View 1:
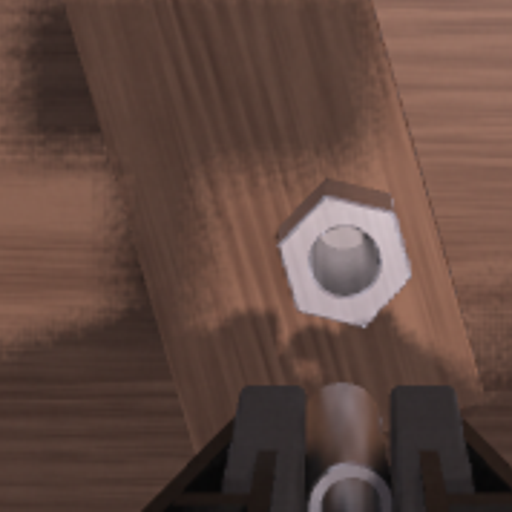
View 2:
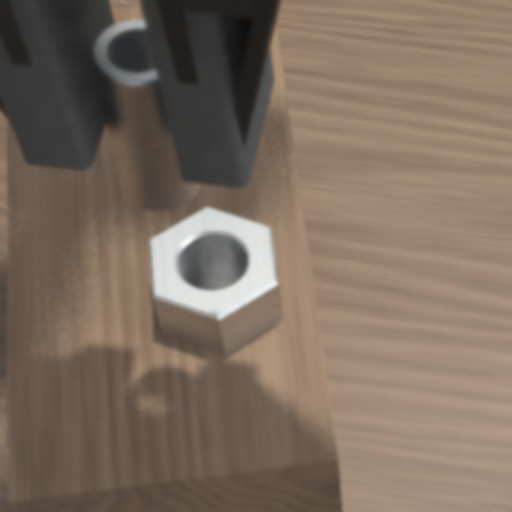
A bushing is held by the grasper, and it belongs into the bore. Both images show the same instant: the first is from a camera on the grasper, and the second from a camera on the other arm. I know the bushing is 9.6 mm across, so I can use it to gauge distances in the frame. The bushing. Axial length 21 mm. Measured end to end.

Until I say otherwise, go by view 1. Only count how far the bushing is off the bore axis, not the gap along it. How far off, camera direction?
9.8 mm too far from the camera.
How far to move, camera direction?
9.8 mm toward the camera.
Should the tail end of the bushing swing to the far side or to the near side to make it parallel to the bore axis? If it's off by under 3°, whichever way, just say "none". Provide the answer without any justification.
none
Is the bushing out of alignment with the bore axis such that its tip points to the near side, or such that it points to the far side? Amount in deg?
far side, 0.7°
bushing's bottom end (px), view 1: [341, 421]
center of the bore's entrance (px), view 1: [344, 262]
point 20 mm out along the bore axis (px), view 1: [346, 314]
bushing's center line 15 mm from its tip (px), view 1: [348, 482]
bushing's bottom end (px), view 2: [160, 179]
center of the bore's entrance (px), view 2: [212, 260]
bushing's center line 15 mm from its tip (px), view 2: [144, 88]
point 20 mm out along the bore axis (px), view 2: [193, 166]
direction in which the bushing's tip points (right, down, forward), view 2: [-0.09, 0.49, 0.86]
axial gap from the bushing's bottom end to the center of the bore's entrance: 28.7 mm
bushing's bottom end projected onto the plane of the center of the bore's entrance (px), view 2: [192, 316]
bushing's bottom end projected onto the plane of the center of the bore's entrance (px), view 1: [340, 330]
